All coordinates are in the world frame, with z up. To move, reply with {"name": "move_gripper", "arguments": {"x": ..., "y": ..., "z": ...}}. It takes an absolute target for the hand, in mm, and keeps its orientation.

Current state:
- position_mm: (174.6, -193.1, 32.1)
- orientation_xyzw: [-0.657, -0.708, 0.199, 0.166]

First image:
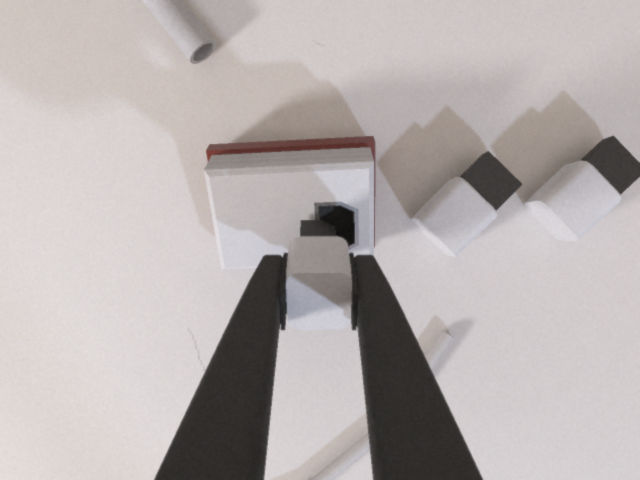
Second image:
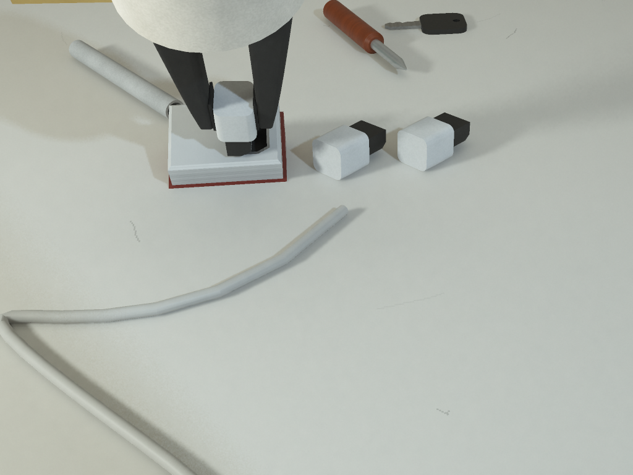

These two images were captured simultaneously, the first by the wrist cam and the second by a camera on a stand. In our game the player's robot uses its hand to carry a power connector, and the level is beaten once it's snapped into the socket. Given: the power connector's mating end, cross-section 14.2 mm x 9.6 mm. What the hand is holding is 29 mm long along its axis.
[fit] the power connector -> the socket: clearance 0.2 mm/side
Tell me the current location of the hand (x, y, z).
(174.6, -193.1, 32.1)
